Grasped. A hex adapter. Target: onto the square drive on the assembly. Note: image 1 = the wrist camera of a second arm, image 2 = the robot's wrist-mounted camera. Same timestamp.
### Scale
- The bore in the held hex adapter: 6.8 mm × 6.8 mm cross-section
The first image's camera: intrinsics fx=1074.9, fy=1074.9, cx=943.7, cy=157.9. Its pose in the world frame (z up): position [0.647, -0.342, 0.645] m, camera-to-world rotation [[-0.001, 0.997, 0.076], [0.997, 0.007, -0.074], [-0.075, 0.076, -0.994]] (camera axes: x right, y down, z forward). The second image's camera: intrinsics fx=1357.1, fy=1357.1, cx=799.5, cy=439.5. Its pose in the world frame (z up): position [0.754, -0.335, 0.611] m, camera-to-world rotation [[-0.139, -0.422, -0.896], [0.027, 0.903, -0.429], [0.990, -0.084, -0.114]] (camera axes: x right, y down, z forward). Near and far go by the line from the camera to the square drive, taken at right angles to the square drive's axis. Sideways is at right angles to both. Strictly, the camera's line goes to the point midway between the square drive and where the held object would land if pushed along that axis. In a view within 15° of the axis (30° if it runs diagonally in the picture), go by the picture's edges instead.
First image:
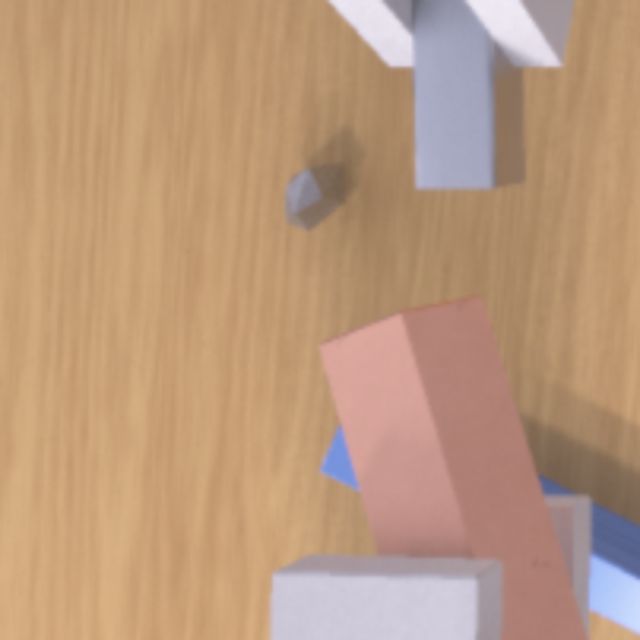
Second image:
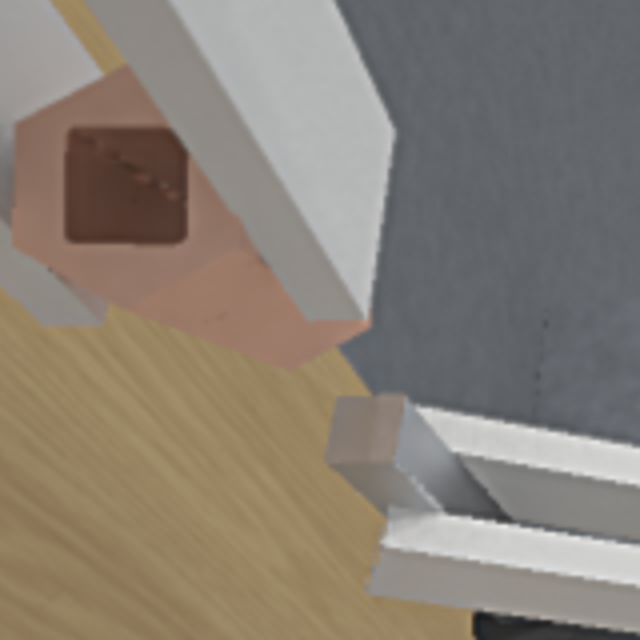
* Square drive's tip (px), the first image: [473, 184]
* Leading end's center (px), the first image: [403, 324]
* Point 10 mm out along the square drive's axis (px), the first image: [476, 306]
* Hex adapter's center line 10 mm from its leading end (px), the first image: [438, 439]
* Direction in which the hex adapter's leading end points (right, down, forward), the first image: [-0.36, -0.92, 0.15]
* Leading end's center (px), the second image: [292, 283]
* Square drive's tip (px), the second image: [365, 428]
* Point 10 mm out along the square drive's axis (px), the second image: [312, 373]
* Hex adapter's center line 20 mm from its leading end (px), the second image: [202, 230]
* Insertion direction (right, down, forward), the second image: [0.13, 0.42, 0.90]
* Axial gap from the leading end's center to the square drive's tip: 12.0 mm
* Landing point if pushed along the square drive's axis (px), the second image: [356, 355]
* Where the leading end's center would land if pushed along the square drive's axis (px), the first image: [399, 182]
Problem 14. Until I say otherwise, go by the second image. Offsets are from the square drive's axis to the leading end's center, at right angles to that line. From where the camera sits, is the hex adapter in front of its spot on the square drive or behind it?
behind
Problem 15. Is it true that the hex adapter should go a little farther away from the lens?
No
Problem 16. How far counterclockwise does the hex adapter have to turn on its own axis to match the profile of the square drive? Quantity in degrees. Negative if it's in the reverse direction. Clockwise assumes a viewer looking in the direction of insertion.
-2
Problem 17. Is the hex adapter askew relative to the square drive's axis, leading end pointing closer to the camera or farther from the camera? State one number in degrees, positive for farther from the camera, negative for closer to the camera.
24
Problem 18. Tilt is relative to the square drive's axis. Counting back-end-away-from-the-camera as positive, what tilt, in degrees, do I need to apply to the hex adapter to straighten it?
24 degrees
